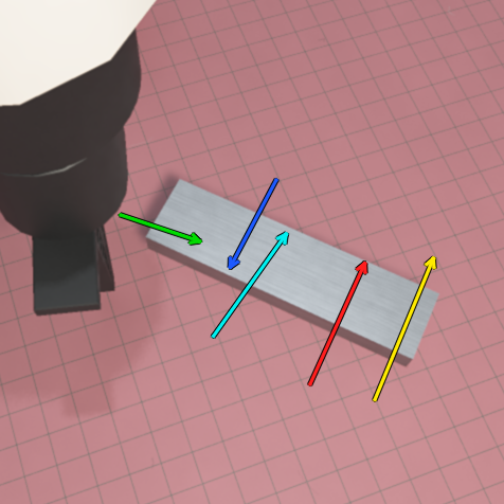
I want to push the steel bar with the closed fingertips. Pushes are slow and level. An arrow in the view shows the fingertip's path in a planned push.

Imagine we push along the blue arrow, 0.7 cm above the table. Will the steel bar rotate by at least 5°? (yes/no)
yes
